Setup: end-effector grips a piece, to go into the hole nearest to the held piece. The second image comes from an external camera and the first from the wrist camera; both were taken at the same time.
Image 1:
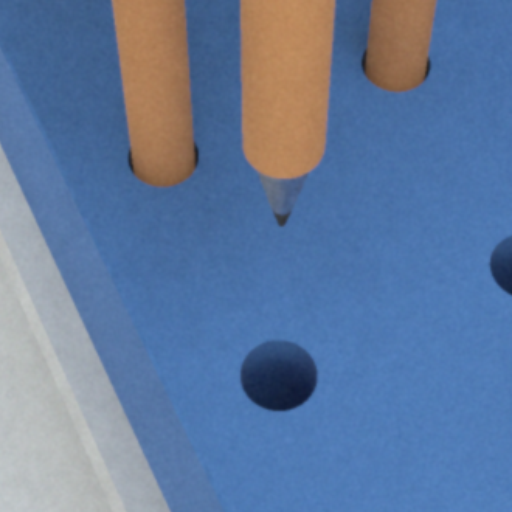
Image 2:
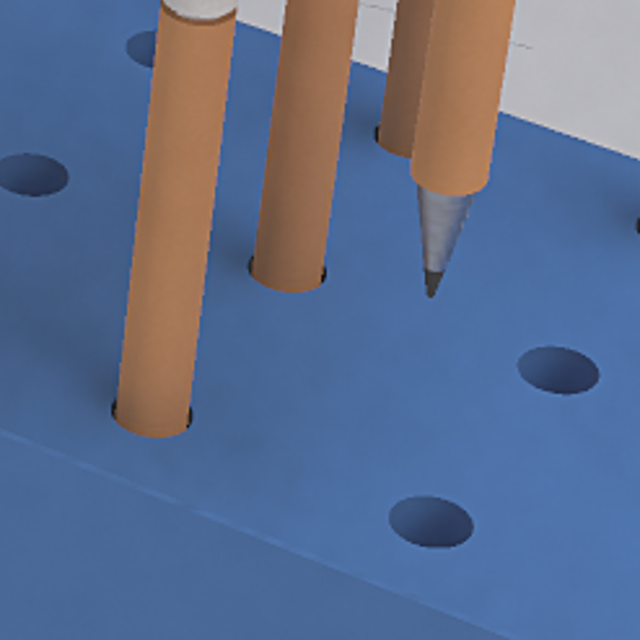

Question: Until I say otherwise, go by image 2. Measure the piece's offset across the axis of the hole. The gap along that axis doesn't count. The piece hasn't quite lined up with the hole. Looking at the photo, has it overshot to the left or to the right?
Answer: It has overshot to the left.
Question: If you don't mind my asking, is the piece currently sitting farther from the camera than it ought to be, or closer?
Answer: farther
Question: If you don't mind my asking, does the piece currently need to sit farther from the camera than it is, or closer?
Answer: closer
